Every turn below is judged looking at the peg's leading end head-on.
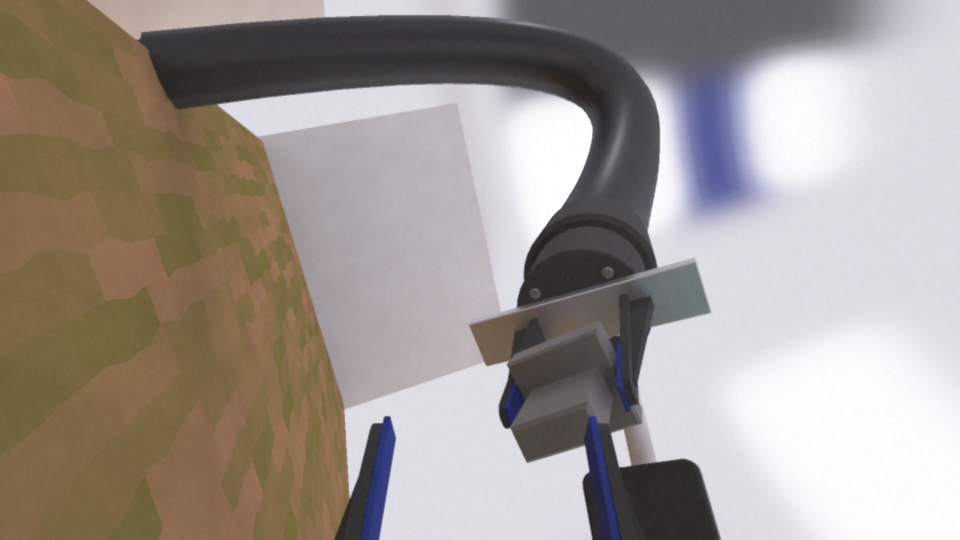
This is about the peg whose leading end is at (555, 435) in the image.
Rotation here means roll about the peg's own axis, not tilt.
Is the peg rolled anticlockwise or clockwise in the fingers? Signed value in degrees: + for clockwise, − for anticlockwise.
-8

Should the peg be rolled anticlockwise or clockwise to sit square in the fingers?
Clockwise
